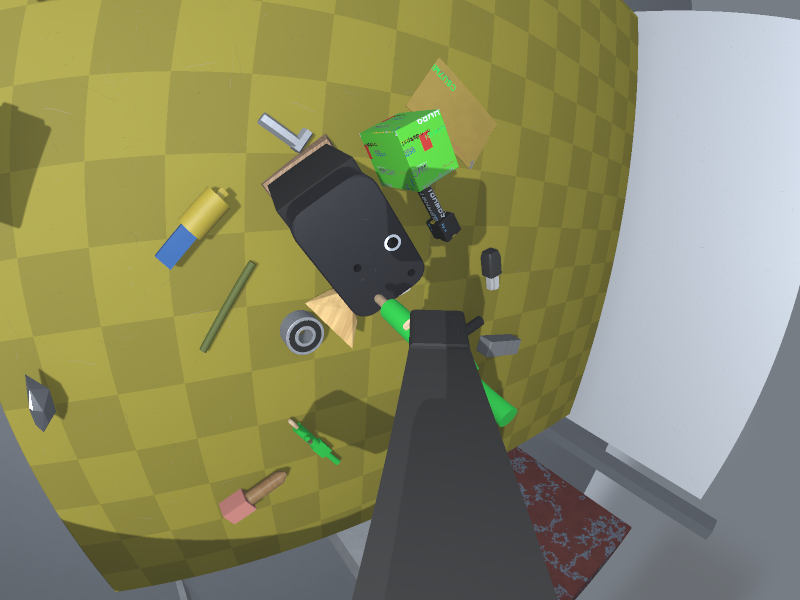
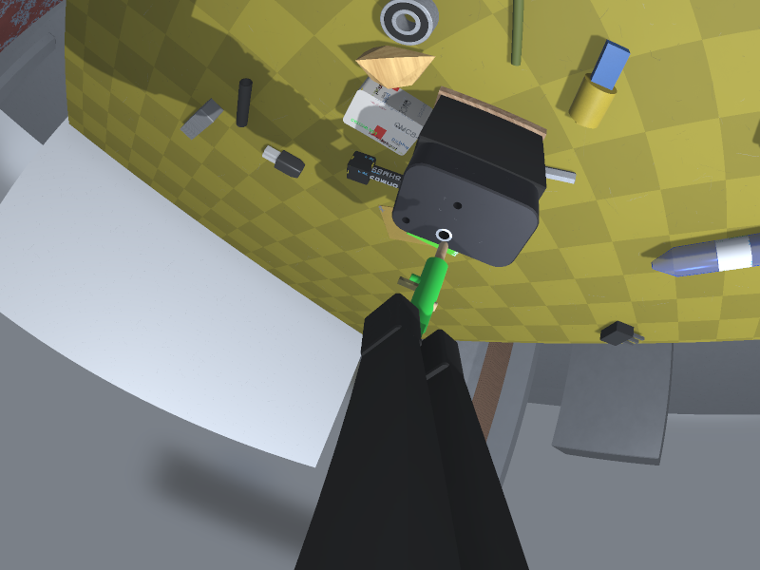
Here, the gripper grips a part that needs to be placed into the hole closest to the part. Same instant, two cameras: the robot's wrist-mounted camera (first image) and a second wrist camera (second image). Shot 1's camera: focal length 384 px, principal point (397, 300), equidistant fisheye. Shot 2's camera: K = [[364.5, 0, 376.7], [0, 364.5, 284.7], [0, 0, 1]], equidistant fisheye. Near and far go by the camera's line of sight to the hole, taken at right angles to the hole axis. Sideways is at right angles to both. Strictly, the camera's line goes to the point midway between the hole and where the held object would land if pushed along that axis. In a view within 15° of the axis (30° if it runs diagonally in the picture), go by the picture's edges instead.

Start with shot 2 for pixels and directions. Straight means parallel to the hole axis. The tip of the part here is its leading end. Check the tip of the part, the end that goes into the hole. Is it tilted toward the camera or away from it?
Toward the camera
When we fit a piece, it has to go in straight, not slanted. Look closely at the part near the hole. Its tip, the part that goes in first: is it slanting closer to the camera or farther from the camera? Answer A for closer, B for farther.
A
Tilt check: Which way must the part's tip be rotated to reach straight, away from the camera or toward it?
The tip must be rotated 7° away from the camera.
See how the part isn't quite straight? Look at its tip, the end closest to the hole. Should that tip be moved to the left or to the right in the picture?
Left
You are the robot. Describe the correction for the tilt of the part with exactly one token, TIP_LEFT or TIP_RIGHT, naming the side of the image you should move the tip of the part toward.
TIP_LEFT
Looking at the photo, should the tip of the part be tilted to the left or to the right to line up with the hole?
To the left.
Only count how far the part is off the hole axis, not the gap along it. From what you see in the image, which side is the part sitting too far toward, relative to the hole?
The left
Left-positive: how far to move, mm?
-1.0 mm
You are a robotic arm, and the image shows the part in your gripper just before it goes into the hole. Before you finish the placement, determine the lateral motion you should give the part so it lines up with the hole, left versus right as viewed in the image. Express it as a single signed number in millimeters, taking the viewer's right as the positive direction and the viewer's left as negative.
+1.0 mm
